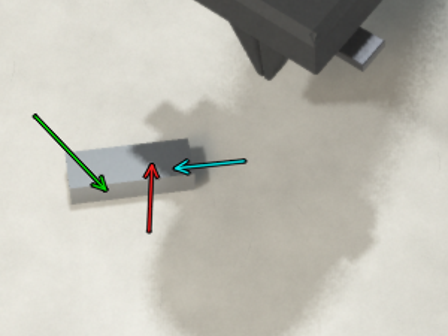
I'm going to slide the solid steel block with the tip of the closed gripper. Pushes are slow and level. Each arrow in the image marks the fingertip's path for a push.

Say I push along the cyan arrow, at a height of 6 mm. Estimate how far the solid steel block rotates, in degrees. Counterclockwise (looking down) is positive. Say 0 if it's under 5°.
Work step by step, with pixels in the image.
The push goes from (244, 161) to (175, 168).
In the image, it goes mostly left.
The center of mass is at (129, 171).
The push's line passes through the center of mass.
Pushing left, through the center of mass, slides it with almost no turn.
Answer: 0
